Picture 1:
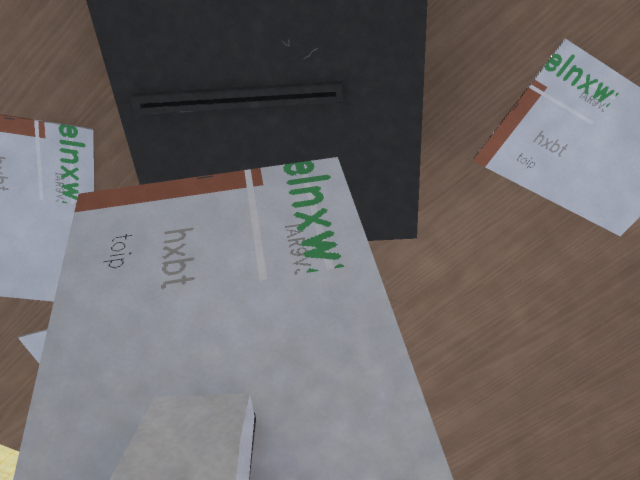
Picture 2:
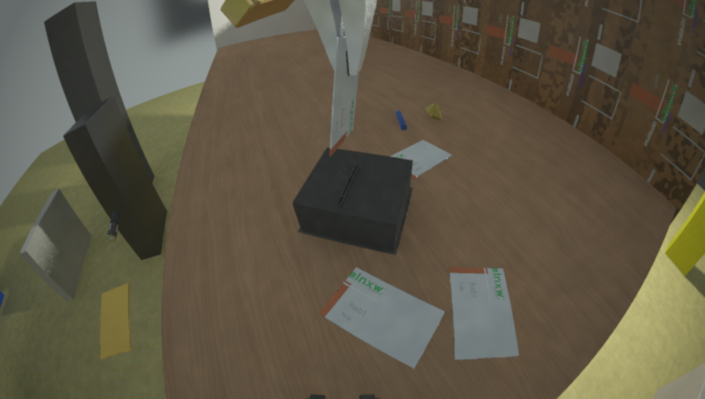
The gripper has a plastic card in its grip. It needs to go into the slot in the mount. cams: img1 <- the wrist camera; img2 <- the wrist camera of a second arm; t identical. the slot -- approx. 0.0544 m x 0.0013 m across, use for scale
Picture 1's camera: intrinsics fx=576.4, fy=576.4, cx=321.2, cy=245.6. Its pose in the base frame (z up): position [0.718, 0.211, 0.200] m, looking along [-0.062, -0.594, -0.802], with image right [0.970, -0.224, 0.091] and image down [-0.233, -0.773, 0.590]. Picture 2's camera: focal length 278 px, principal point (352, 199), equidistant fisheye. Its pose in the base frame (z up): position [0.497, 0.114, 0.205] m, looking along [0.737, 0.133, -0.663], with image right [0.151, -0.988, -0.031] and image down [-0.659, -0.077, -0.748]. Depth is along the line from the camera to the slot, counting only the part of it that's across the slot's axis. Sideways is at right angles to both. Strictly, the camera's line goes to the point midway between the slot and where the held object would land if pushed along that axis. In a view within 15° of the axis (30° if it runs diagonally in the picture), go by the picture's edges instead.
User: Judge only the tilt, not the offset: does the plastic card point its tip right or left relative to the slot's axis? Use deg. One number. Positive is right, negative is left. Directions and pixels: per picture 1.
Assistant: -11
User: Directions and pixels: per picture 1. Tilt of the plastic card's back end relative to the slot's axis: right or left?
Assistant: Right
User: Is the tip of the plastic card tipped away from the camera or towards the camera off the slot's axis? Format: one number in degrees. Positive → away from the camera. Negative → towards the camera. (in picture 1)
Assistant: -1
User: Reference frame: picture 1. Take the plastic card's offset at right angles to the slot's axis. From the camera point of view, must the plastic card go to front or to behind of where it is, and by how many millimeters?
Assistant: To behind, 2.1 mm
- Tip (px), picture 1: (211, 176)
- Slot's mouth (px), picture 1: (237, 100)
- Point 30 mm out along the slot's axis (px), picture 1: (222, 150)
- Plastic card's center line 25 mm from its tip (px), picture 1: (216, 255)
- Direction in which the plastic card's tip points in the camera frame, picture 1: [-0.17, -0.66, 0.73]
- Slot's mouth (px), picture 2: (348, 182)
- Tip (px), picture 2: (342, 141)
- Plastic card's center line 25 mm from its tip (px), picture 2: (344, 113)
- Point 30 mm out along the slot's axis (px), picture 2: (346, 157)
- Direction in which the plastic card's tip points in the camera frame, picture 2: [-0.09, 0.77, 0.63]
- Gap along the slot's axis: 45.7 mm
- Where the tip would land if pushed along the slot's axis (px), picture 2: (346, 182)
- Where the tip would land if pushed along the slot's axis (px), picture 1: (236, 92)
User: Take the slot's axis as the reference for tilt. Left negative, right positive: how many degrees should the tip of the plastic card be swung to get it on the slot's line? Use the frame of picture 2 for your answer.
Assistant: 9°
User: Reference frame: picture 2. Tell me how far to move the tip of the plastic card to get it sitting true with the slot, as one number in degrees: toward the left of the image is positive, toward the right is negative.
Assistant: -9°
